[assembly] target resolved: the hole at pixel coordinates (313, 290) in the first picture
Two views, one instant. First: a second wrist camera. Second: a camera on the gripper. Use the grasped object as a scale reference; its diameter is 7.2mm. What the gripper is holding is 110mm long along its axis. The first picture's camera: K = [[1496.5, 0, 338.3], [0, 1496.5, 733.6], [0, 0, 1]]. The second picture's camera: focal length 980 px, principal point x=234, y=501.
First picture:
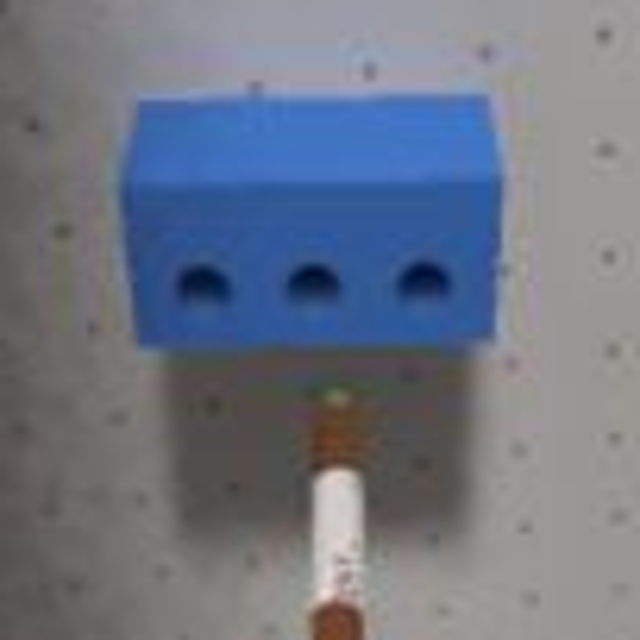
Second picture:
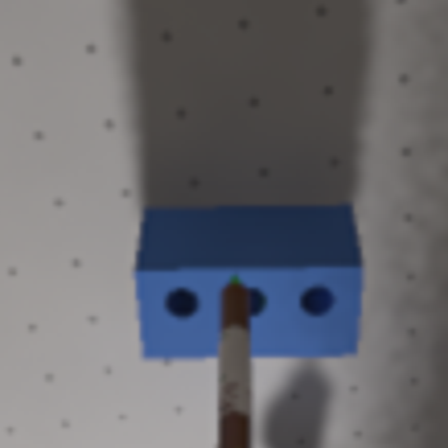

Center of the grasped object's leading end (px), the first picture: x=337, y=391
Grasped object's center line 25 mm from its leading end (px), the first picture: x=337, y=479
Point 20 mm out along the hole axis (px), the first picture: x=312, y=353
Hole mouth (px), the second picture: x=249, y=302
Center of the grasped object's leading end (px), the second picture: x=235, y=275
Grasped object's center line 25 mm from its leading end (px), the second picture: x=235, y=332
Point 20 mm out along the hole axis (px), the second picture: x=250, y=346
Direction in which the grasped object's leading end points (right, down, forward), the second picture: [0.00, -0.69, 0.73]
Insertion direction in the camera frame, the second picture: [0.00, -0.69, 0.73]
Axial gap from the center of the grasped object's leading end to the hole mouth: 8.8 mm
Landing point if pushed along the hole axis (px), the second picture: x=235, y=257
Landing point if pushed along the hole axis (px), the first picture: x=337, y=364

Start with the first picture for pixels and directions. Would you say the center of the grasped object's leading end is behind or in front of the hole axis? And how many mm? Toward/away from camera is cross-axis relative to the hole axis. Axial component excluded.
13.0 mm behind

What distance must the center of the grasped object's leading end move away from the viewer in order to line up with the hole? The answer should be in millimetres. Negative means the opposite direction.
-13.0

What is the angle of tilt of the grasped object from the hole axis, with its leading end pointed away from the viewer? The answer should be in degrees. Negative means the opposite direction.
0.0
